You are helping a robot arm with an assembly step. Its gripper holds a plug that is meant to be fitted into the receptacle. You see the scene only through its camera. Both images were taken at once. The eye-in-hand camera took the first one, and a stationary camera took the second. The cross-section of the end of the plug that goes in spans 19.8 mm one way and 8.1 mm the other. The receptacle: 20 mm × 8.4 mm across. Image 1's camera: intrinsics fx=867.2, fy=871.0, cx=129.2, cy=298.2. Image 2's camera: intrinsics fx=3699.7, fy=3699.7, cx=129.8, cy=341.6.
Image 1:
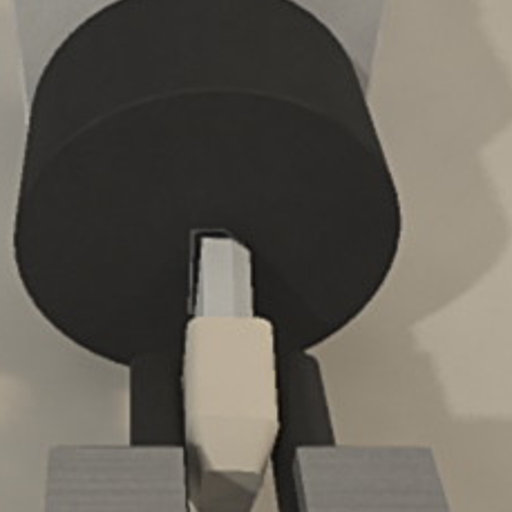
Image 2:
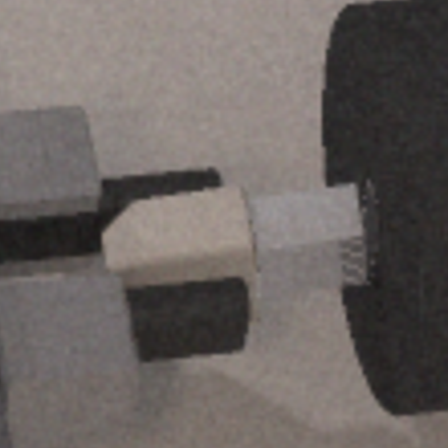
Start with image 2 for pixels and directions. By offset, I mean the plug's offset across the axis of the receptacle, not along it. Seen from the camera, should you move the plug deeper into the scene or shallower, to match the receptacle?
Deeper
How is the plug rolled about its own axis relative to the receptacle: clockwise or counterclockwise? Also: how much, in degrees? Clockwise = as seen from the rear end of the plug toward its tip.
Clockwise, 2 degrees
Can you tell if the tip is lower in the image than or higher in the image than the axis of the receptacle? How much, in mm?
0 mm
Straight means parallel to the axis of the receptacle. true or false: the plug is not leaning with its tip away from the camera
true
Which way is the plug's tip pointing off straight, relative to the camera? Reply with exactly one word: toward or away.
toward
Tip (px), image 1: [222, 274]
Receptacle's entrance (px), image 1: [215, 273]
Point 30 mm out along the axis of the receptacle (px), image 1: [228, 407]
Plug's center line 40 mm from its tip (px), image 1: [227, 483]
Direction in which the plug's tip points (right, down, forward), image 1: [0.05, -0.80, 0.60]
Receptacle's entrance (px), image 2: [368, 236]
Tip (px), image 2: [361, 238]
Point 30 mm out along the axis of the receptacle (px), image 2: [188, 258]
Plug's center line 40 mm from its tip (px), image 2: [118, 275]
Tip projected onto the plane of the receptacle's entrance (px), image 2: [370, 237]
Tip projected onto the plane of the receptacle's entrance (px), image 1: [221, 268]
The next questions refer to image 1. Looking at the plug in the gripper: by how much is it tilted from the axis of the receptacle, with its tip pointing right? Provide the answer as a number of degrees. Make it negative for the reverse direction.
+4
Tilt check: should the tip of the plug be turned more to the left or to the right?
left
